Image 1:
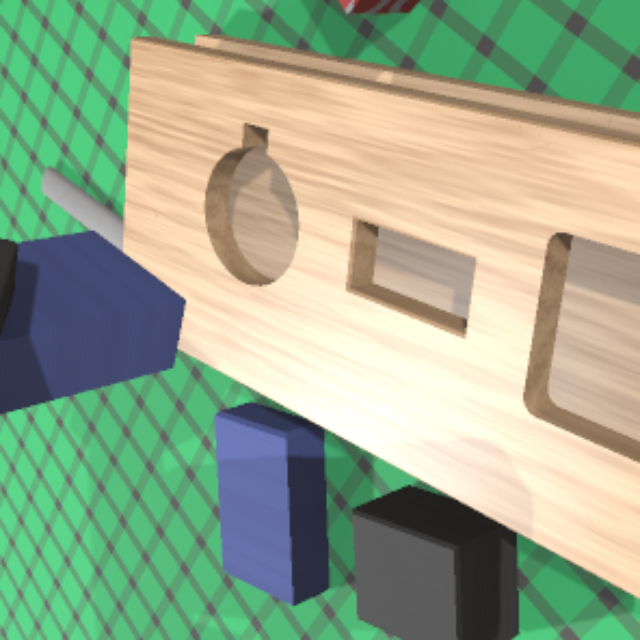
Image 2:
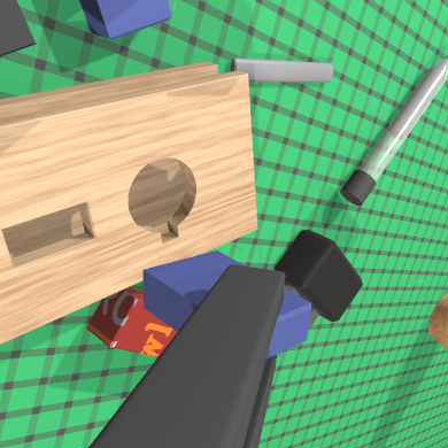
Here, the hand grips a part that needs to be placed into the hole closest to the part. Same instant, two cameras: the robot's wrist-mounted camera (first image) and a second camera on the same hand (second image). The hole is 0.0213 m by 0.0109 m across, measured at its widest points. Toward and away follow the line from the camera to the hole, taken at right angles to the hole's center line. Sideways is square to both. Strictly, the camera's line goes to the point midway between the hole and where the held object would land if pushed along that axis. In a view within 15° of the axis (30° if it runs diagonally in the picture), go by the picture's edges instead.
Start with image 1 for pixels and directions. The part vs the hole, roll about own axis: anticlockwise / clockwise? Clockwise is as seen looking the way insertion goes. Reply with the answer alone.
clockwise

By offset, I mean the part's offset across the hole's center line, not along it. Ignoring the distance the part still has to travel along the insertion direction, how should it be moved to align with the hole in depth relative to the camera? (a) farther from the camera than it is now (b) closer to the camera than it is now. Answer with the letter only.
b

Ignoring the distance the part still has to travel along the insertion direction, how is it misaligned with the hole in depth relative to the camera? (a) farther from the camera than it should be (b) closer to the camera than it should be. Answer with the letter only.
a

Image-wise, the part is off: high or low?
High

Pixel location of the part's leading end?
(137, 295)

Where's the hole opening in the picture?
(407, 274)

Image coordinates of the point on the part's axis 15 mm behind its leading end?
(36, 317)

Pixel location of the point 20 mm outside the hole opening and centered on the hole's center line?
(305, 299)

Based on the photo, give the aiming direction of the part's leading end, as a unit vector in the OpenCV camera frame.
[0.79, -0.14, 0.60]

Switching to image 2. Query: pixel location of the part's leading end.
(179, 276)

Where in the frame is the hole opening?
(51, 235)

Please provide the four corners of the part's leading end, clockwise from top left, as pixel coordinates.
(144, 270), (212, 252), (210, 281), (144, 302)

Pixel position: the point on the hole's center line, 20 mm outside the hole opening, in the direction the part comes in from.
(92, 263)

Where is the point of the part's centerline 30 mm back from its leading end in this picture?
(265, 330)

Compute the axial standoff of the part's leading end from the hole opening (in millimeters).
39.0 mm

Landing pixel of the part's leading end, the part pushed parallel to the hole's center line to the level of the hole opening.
(93, 222)

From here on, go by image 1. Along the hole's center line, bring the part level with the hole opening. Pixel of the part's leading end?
(349, 250)

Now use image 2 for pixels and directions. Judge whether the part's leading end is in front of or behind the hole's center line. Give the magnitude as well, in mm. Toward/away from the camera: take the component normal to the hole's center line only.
behind, 7.1 mm

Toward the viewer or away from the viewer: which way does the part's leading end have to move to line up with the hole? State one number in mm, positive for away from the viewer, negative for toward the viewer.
-7.1
